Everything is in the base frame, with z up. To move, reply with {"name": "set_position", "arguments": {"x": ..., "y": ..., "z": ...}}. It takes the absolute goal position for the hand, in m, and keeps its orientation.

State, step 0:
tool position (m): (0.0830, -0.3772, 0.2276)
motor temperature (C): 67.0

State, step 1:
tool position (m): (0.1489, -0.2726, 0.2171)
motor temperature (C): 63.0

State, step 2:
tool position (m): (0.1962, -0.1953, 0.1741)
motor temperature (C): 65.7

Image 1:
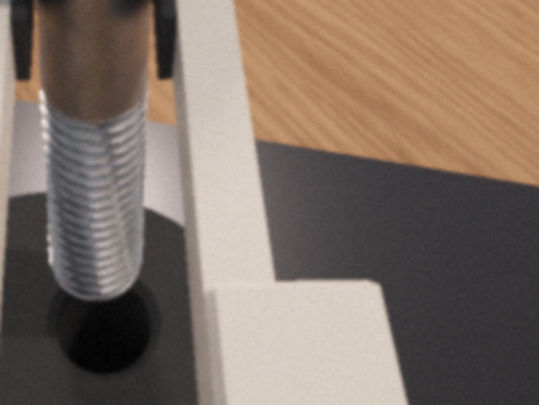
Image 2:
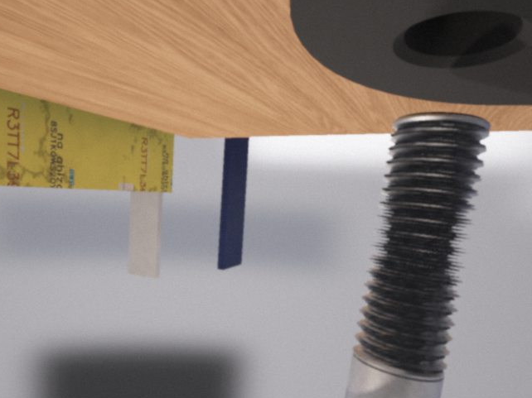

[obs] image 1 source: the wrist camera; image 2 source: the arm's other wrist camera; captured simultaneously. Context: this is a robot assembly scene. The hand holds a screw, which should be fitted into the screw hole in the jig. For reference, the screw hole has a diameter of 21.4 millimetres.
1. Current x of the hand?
0.1962

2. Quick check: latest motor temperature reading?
65.7 C
